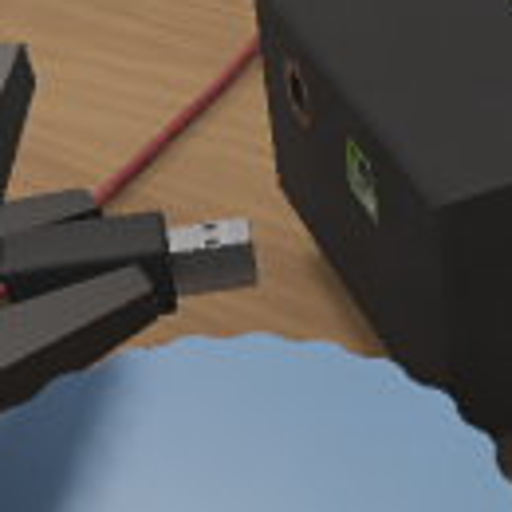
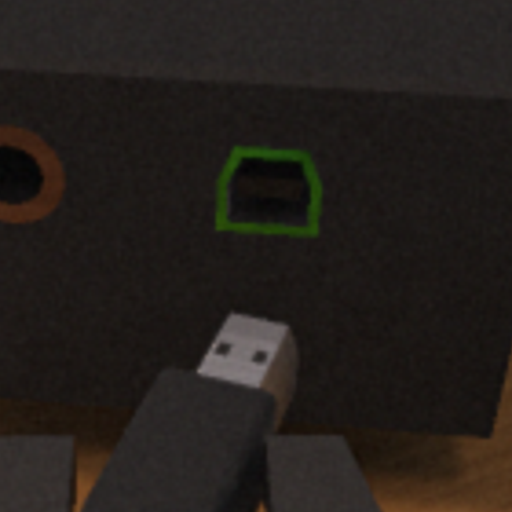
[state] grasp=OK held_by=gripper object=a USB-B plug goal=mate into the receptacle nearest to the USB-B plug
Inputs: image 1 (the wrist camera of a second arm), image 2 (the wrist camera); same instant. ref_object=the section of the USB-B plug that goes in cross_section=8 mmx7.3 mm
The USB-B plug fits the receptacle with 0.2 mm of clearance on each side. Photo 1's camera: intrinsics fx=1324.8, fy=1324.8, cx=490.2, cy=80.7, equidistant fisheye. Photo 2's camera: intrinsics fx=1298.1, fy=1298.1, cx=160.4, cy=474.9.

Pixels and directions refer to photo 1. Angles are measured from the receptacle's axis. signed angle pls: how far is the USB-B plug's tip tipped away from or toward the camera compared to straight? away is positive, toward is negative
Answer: -10°
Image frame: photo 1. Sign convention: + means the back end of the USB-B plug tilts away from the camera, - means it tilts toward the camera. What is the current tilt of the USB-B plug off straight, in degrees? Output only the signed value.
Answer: +10
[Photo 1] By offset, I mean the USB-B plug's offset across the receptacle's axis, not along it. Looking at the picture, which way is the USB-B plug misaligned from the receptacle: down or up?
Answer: Down
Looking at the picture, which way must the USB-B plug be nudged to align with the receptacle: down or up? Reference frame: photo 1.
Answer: Up
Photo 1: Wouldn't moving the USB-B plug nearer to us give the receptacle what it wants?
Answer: Yes
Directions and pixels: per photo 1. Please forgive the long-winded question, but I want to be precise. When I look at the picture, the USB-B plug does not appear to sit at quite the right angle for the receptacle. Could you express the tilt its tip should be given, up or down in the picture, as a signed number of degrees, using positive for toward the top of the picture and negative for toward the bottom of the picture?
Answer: +9°
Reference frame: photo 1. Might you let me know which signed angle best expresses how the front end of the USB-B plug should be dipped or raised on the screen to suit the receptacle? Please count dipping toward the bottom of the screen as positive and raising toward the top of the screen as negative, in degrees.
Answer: -9°
